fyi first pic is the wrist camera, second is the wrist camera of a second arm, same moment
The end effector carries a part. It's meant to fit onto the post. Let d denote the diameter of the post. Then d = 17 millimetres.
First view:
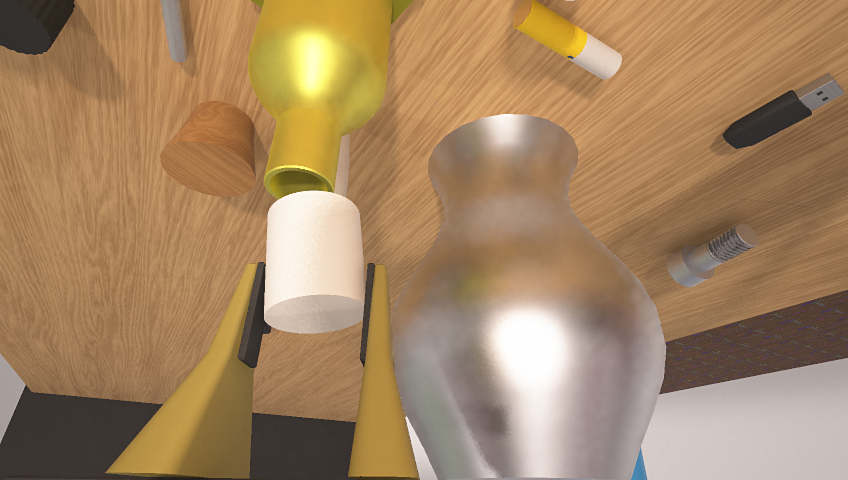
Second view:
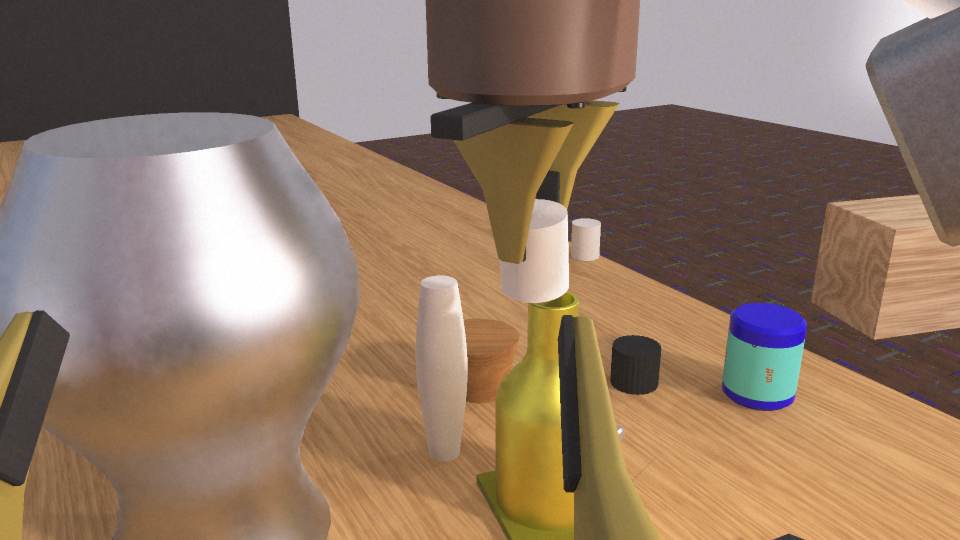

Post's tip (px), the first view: [299, 188]
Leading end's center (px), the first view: [314, 216]
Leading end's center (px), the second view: [535, 285]

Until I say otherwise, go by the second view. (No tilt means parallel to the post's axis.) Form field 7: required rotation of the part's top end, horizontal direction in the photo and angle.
Right, 3°

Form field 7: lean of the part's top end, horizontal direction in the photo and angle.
Left, 3°
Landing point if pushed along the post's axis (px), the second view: [535, 299]
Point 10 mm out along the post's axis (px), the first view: [292, 222]

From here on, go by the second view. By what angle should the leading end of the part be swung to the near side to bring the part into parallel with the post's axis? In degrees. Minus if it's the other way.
8

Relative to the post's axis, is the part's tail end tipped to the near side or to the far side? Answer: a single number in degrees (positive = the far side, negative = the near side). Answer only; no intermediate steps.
-8
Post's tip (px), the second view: [553, 298]
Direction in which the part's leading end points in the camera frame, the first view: [-0.14, -0.86, 0.50]
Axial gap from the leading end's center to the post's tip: 5 mm

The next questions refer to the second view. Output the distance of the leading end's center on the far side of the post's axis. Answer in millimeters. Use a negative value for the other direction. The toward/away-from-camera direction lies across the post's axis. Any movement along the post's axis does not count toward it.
-1

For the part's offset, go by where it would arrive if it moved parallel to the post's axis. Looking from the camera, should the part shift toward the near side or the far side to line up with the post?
Far side

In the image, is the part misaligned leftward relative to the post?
Yes

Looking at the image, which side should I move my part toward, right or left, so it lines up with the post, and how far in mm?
Right, 6 mm
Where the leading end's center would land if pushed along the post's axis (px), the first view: [317, 200]
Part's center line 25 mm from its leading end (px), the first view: [317, 309]
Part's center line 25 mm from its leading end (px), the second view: [532, 217]
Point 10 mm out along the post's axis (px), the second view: [554, 271]

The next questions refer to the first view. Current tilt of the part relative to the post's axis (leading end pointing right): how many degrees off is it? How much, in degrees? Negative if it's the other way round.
-8

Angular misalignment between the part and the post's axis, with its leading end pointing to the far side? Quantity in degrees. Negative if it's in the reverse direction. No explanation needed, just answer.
3
